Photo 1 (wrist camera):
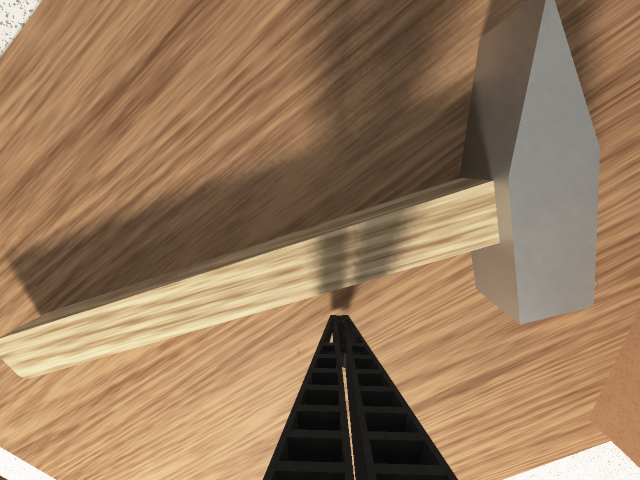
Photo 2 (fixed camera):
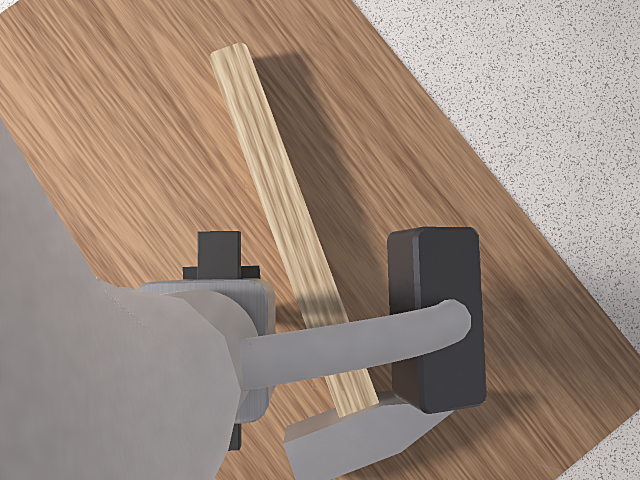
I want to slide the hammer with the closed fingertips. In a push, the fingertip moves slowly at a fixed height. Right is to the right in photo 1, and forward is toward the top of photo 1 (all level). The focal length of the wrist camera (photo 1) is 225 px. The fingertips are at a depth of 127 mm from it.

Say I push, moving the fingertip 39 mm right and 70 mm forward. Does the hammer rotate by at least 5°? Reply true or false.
true

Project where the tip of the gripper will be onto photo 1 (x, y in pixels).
[428, 195]

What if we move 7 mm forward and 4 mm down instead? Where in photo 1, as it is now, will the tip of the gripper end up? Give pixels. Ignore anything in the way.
[338, 307]

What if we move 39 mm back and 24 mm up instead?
[340, 415]
